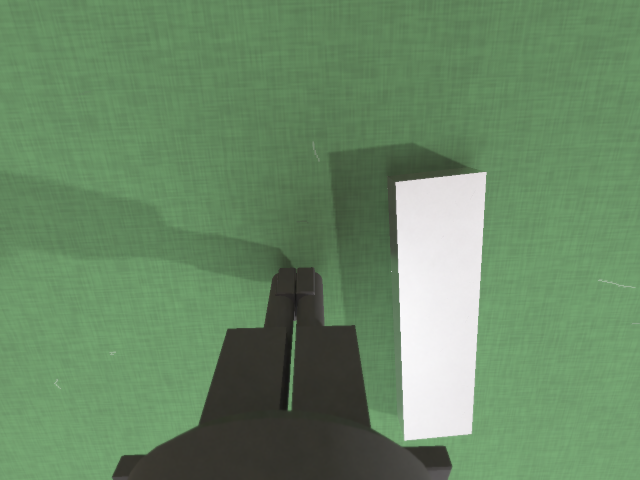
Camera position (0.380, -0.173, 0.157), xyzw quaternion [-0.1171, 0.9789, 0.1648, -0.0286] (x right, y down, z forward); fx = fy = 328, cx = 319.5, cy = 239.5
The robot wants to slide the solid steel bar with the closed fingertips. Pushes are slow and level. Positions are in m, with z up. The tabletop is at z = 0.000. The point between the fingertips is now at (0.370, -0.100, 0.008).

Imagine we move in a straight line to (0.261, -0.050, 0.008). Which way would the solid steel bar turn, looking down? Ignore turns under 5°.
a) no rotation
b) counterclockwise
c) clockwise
b

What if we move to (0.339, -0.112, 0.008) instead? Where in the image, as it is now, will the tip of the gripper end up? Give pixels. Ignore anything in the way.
(364, 272)
